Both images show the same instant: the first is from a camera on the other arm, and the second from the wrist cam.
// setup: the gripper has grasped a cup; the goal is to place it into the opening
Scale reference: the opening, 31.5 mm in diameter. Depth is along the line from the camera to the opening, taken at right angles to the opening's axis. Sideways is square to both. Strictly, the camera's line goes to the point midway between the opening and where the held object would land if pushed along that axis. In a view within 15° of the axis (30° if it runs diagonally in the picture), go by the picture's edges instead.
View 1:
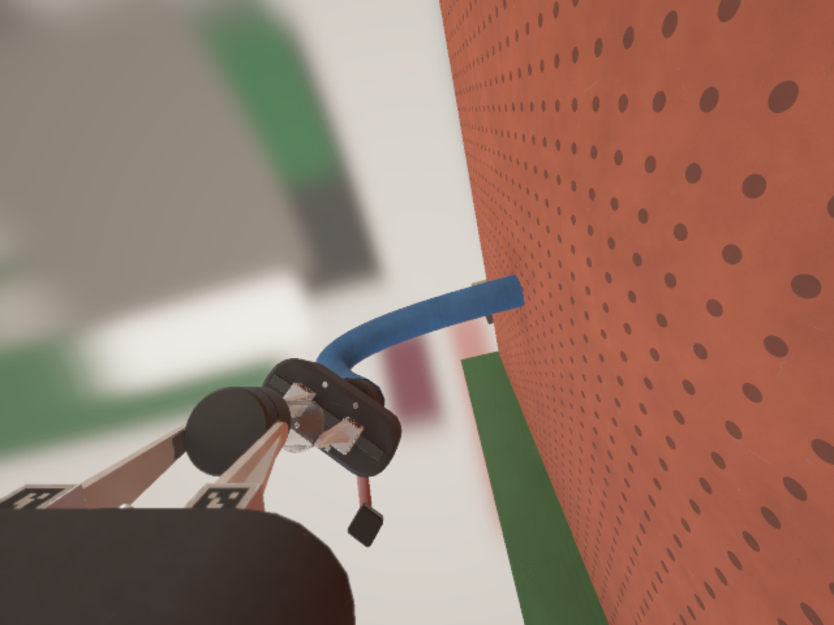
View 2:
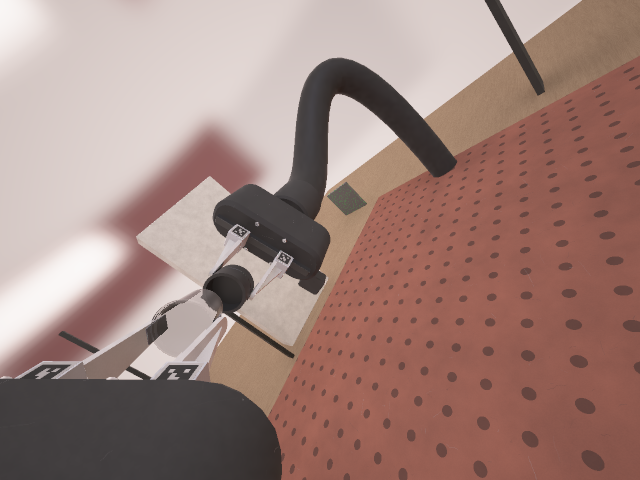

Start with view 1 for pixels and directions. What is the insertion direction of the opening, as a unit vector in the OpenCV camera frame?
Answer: [-0.01, -0.24, -0.97]

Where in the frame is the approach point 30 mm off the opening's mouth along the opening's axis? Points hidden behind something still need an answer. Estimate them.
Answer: [281, 418]

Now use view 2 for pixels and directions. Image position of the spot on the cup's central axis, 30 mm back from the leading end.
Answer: [184, 329]

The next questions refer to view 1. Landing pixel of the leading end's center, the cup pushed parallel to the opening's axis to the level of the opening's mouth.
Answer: [248, 430]

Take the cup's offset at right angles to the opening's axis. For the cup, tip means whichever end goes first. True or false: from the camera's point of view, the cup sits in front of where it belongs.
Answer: False

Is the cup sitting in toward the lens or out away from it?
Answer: out

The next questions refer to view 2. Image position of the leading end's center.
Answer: [202, 307]

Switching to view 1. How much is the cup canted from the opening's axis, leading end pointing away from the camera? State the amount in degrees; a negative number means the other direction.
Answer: 4

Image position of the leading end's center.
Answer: [277, 423]

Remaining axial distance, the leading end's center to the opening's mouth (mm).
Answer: 31.8 mm

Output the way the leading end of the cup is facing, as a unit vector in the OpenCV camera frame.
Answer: [-0.11, -0.37, -0.92]

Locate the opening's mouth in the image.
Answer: [254, 424]

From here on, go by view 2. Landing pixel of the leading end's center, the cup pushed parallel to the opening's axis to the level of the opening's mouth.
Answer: [222, 288]

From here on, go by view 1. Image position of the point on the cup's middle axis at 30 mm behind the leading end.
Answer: [300, 424]

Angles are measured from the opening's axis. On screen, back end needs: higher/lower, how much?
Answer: Higher, 9°

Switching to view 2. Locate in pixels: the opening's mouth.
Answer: [224, 293]
